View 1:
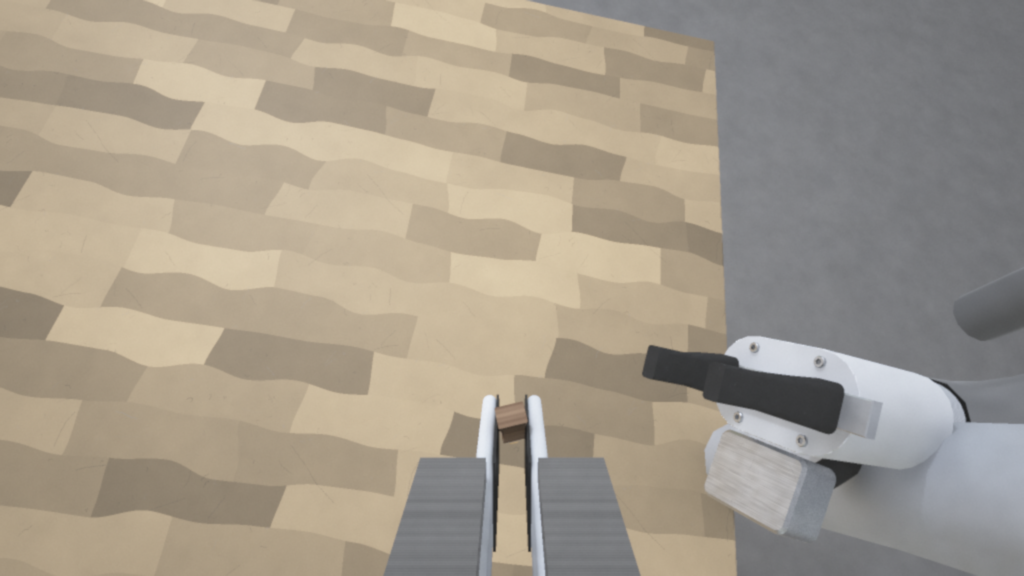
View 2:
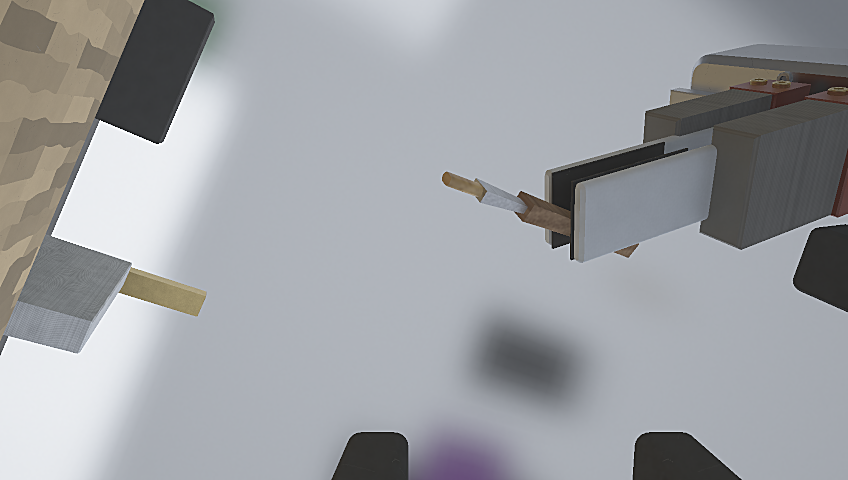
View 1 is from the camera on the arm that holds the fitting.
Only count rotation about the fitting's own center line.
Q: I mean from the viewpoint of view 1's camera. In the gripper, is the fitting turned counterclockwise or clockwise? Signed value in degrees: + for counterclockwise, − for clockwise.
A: +13
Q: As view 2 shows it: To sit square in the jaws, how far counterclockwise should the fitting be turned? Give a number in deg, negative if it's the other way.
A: +13
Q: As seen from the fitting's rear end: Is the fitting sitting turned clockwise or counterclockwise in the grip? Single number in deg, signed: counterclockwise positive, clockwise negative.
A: +13
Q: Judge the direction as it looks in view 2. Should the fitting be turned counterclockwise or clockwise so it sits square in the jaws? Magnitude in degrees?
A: counterclockwise, 13°
